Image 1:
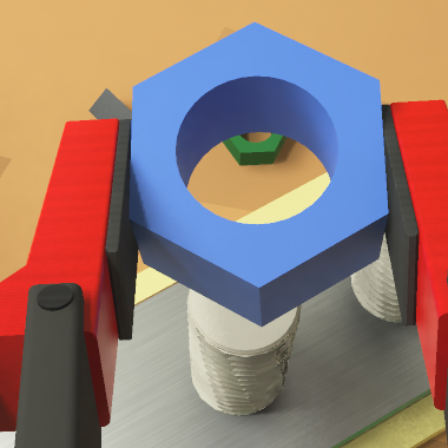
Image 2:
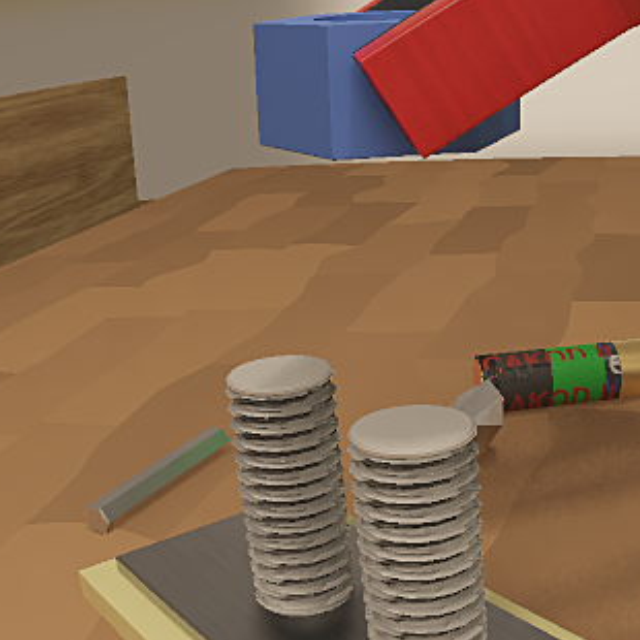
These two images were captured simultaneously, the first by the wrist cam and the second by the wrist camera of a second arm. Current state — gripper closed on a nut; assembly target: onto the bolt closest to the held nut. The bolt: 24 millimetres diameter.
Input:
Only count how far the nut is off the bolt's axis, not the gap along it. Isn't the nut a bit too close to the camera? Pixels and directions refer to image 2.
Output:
No
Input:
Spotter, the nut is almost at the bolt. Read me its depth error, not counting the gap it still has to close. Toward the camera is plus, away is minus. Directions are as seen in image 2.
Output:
-1 mm
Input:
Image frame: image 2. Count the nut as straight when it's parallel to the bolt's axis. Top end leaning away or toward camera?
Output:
toward
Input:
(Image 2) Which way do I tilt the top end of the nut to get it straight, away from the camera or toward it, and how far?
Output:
Away from the camera, 3.4 degrees
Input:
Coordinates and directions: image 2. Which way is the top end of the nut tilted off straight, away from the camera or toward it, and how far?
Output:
Toward the camera, 3.4 degrees
